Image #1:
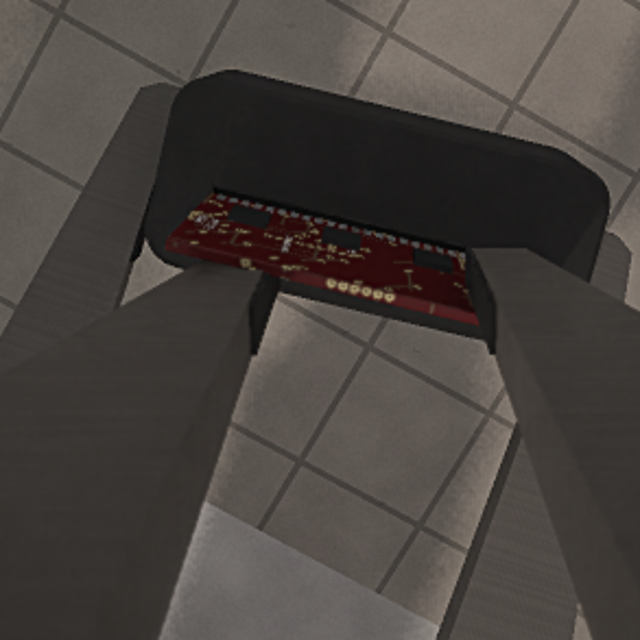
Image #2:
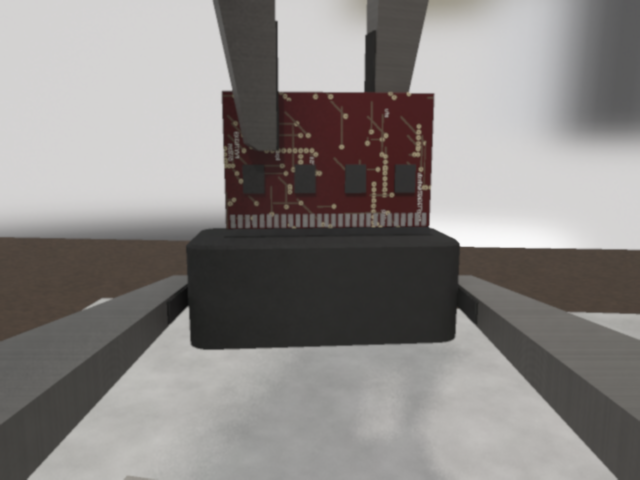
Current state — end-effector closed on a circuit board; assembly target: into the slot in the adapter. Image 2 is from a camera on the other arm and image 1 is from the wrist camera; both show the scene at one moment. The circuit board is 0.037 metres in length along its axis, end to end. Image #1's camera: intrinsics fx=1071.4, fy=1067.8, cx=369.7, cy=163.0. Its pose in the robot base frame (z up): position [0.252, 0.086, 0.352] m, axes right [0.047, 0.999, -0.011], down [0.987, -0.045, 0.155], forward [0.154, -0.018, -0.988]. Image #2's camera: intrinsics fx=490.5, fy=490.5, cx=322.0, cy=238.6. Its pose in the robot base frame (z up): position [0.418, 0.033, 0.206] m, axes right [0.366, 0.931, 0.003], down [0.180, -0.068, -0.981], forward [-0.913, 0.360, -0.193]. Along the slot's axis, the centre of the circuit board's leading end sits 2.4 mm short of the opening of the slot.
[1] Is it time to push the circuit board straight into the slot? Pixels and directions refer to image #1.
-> Yes. It's lined up and straight, so slide it straight in.

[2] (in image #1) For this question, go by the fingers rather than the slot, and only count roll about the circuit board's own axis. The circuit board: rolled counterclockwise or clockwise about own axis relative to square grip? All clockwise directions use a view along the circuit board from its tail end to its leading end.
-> clockwise

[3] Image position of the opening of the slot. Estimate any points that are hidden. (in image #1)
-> (385, 236)

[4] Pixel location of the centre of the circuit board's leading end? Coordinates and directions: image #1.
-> (383, 238)

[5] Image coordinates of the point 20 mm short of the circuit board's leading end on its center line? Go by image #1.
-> (384, 266)

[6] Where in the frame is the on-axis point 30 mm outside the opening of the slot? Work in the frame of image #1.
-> (387, 280)

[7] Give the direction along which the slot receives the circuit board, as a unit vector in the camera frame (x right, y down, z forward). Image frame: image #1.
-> [0.00, -0.13, 0.99]

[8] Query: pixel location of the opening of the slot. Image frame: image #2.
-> (330, 235)

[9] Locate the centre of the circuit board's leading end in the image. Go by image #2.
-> (329, 227)

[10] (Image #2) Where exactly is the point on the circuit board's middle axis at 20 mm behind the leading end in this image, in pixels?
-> (329, 156)

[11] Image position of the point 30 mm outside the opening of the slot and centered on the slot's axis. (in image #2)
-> (331, 128)

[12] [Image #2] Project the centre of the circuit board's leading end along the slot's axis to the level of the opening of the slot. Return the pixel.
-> (329, 235)

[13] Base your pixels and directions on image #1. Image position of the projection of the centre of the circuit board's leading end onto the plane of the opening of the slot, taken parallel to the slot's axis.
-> (383, 236)
